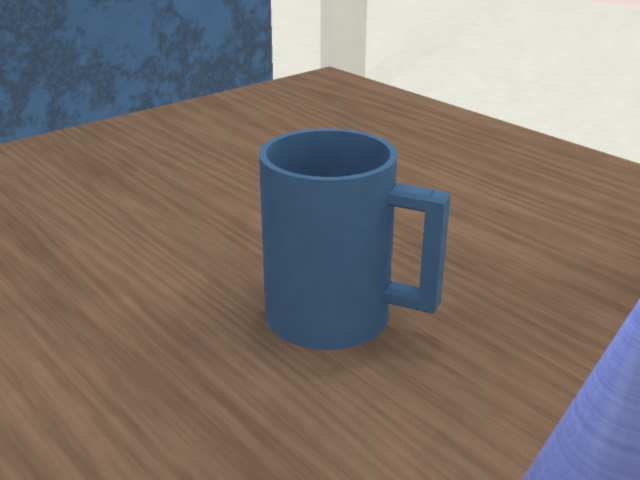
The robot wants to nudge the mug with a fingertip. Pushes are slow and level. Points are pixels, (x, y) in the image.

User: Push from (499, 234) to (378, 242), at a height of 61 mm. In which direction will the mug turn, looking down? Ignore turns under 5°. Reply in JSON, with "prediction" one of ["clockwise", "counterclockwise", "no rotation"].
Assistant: {"prediction": "clockwise"}
